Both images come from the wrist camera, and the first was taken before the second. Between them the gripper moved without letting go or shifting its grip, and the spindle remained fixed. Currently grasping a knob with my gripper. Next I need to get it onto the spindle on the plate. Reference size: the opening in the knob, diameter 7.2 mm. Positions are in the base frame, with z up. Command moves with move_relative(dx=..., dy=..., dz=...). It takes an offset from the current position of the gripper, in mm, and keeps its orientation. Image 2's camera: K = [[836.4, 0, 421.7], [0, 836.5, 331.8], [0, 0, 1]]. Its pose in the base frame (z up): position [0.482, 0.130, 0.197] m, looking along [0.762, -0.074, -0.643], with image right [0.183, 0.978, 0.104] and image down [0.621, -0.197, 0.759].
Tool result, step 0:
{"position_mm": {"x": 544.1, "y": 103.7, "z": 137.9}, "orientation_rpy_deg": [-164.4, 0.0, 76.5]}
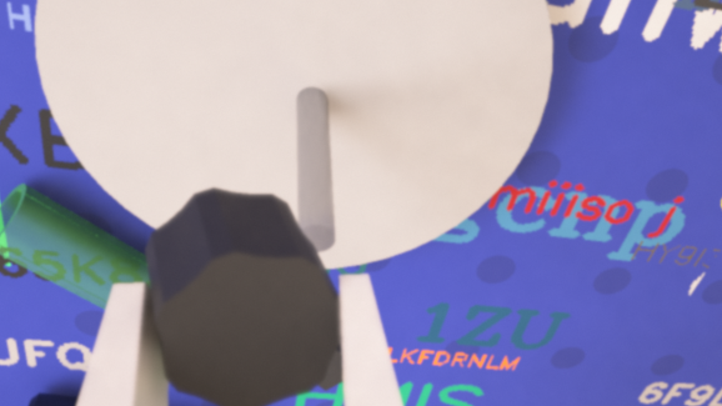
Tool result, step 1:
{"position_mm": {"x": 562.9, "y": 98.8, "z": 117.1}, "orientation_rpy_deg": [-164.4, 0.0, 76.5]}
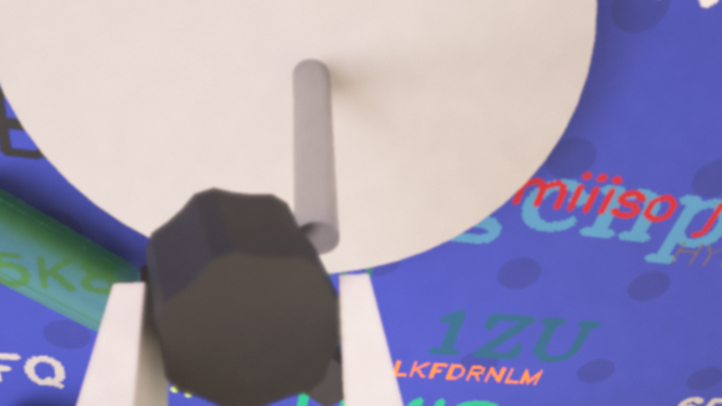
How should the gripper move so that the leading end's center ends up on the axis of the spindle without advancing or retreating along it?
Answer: move_relative(dx=3.4, dy=11.9, dz=0.0)

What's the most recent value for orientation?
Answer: [-164.4, 0.0, 76.5]

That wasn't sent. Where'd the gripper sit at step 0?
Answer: {"x": 544.1, "y": 103.7, "z": 137.9}
